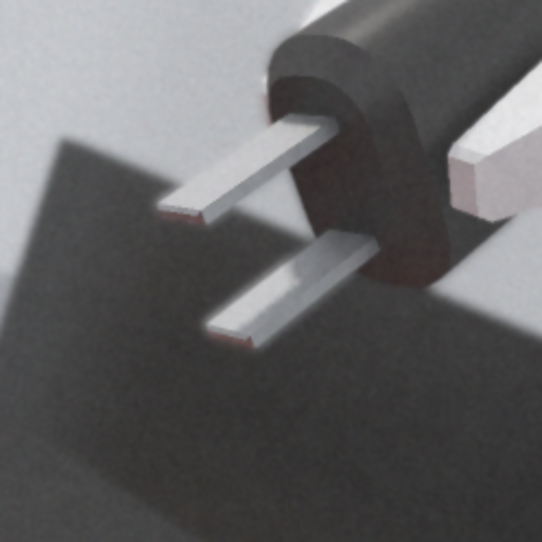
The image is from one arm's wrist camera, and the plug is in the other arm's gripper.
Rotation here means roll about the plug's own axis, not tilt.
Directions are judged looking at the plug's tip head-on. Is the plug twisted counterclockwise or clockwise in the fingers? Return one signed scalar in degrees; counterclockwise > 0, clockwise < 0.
13
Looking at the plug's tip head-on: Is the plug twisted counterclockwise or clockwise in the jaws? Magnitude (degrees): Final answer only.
counterclockwise, 13 degrees
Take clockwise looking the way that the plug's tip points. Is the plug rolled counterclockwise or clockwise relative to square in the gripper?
clockwise
